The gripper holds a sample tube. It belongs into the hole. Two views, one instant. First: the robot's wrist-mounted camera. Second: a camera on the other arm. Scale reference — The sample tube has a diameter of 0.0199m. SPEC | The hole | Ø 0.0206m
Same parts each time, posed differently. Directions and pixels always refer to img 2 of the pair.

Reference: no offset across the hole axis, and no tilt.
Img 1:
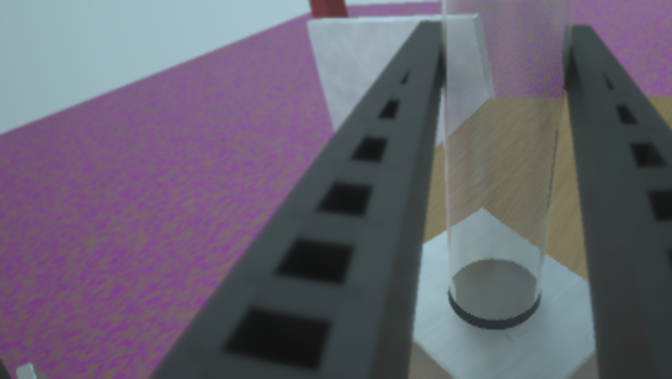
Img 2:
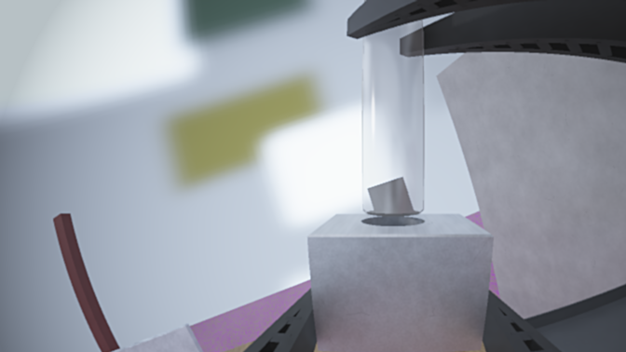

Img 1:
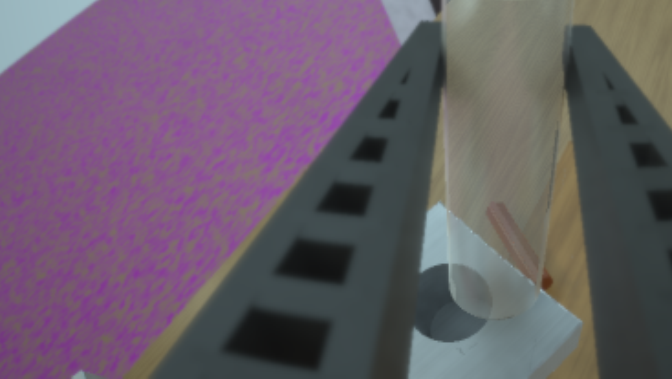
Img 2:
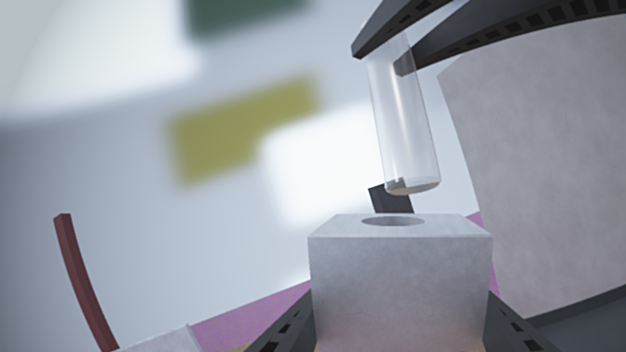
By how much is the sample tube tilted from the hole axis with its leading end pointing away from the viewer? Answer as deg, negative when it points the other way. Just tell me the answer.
-18
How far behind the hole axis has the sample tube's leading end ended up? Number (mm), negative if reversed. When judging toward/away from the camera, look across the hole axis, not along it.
9
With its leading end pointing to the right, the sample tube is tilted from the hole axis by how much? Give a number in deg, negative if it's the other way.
10

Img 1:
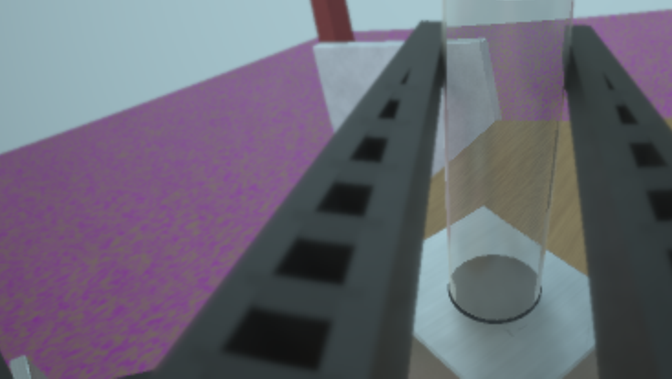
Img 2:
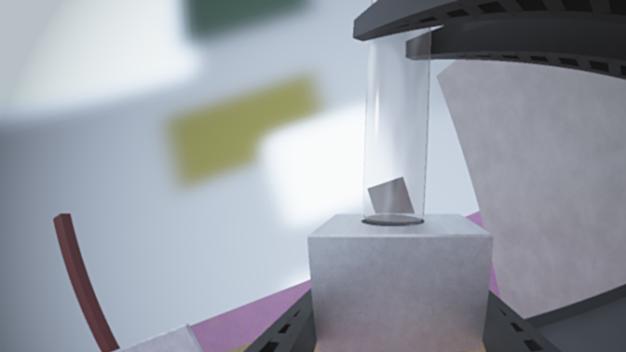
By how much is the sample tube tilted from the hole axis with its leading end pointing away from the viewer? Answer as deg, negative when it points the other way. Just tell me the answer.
2
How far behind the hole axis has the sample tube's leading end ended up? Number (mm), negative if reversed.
0
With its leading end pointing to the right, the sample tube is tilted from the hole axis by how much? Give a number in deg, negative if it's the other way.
-2

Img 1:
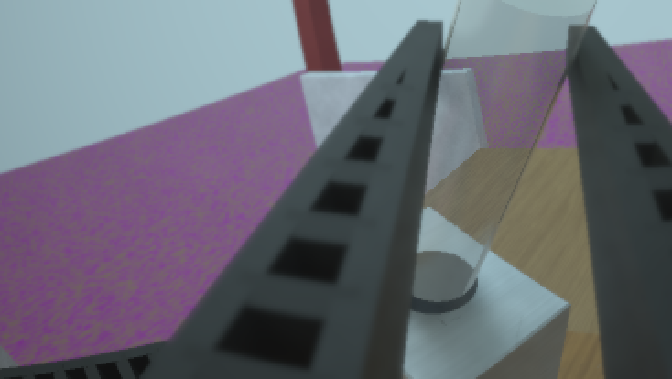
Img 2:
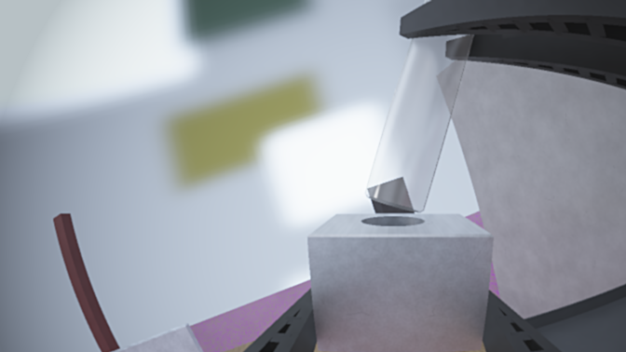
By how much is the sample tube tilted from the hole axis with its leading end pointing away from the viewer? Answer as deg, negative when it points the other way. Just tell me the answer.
-3
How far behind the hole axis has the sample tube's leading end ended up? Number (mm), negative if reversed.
0
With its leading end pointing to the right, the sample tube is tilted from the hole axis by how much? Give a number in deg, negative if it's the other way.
-16

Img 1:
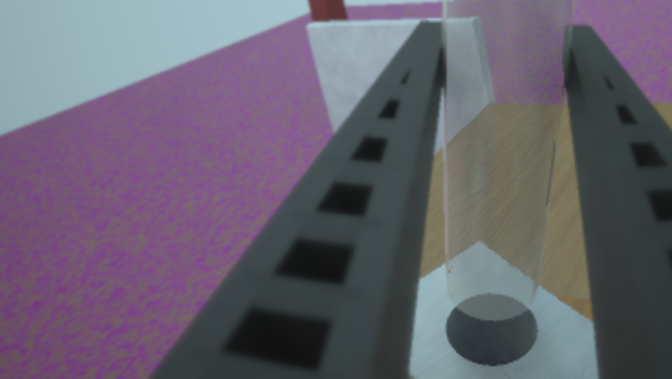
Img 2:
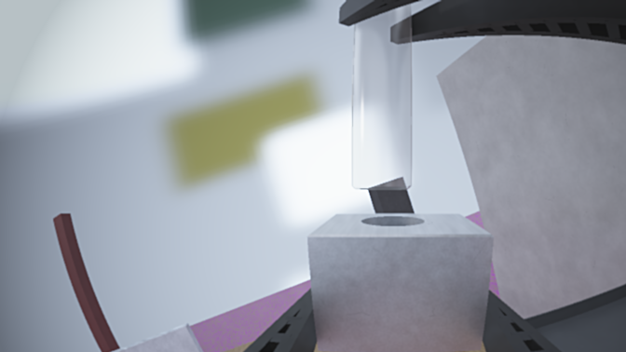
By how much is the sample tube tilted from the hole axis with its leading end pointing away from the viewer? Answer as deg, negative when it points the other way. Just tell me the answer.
-1
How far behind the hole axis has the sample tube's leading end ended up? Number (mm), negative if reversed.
3
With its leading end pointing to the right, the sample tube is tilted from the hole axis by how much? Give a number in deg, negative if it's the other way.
0

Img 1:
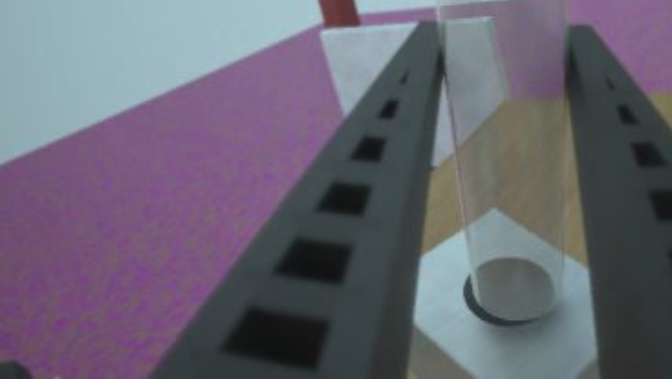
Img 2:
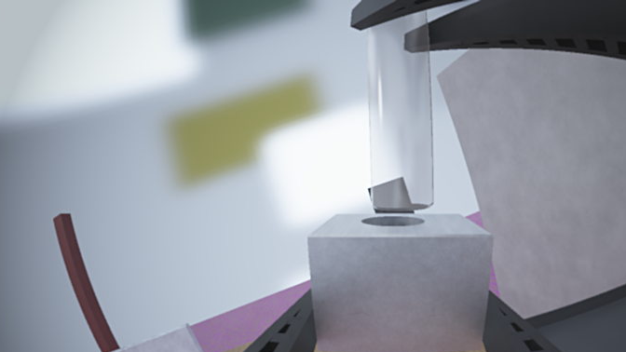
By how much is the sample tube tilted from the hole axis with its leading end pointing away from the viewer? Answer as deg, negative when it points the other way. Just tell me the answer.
1
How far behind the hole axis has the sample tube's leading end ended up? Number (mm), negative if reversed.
0
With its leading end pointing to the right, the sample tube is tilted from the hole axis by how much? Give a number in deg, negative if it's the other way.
2
